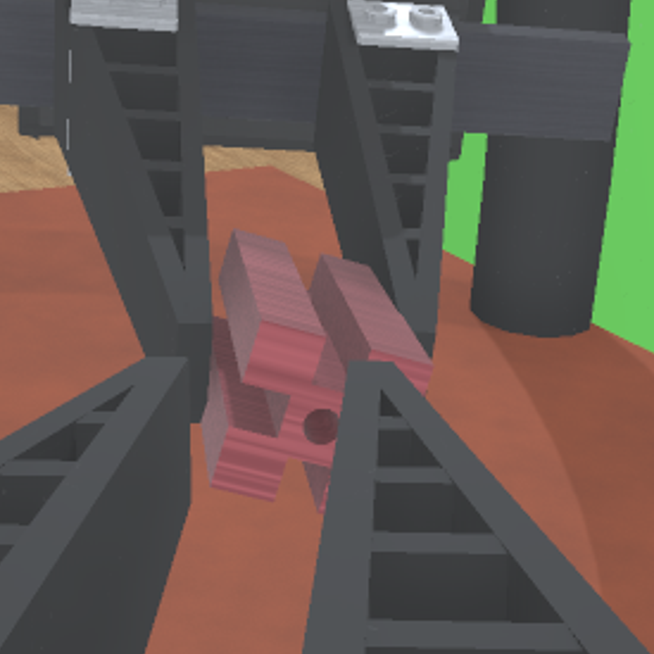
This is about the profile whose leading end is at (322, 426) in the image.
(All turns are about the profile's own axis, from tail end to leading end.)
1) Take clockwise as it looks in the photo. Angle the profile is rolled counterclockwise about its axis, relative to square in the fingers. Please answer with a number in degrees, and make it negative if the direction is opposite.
-13.2

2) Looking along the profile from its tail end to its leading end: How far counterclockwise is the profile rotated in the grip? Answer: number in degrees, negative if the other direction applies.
+13.2

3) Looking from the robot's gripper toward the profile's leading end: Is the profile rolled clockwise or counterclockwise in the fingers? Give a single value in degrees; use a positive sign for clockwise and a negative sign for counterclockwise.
-13.2
